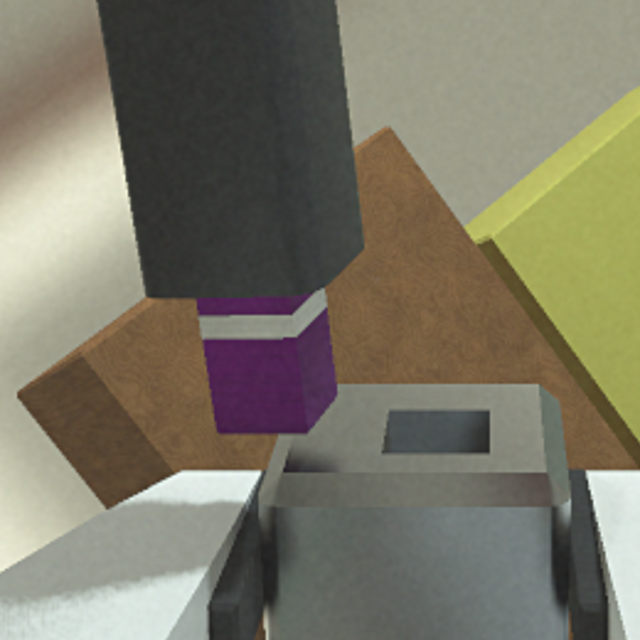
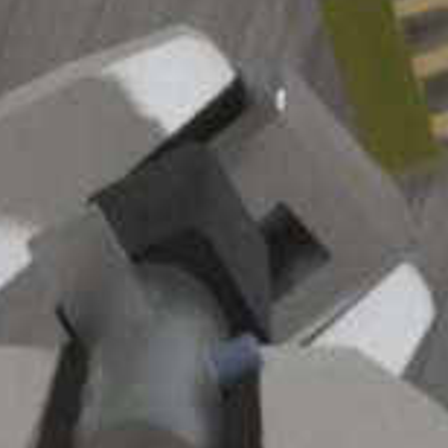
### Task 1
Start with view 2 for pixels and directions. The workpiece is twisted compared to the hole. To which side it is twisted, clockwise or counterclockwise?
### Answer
Clockwise
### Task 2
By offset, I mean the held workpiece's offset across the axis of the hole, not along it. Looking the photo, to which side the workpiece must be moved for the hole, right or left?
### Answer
Right
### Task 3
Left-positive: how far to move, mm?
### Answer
-10.0 mm
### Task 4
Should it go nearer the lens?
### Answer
No
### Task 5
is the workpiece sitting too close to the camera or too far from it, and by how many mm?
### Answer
too close to the camera, 9.1 mm
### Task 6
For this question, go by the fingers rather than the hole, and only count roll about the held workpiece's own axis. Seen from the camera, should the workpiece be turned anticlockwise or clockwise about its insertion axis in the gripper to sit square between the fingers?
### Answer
Clockwise
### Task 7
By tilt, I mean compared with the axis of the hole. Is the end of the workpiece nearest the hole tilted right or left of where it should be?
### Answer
right
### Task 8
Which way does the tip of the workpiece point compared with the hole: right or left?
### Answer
Right
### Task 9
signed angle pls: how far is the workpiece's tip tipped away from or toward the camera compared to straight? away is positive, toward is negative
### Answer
+5°
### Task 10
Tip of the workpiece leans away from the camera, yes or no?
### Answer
Yes
